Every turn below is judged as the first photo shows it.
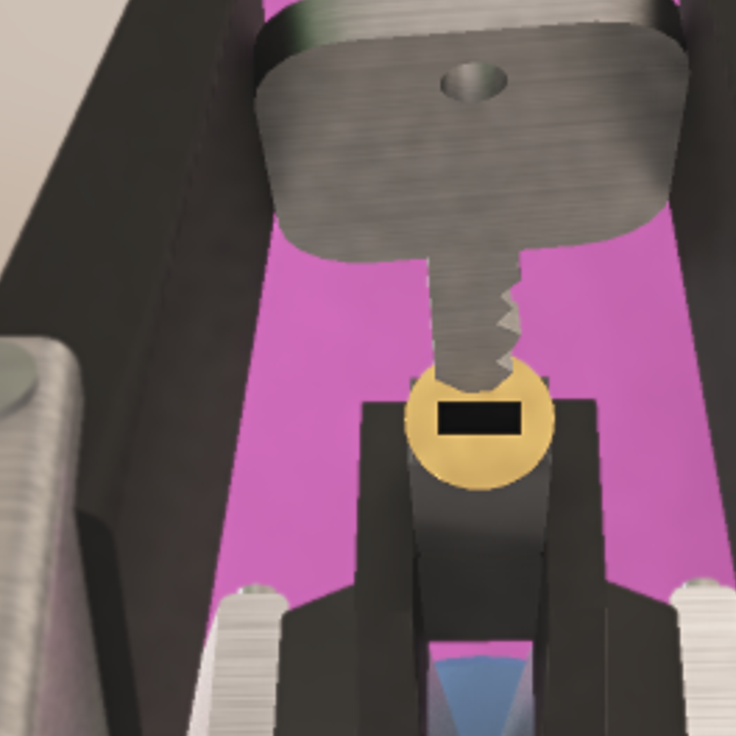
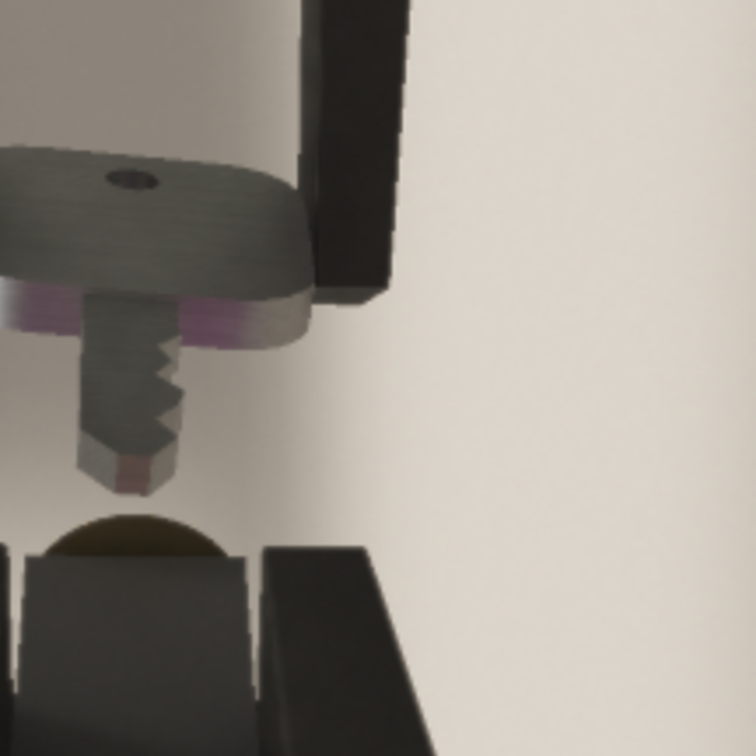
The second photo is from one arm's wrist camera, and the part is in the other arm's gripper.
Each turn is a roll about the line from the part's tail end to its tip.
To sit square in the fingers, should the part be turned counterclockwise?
No
